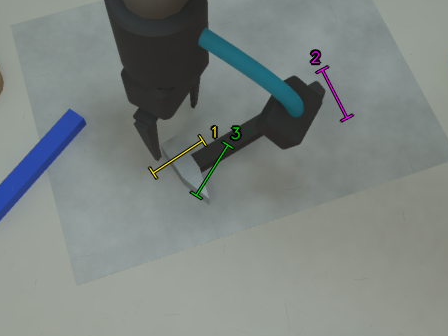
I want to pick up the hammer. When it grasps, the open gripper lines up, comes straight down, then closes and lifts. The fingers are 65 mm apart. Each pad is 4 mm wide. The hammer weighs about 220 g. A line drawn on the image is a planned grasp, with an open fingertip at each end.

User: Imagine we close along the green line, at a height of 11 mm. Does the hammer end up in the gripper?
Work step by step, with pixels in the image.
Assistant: Open fingertips: [196, 195] and [227, 145]
Way in: a finger hits the hammer at [229, 144].
Answer: No
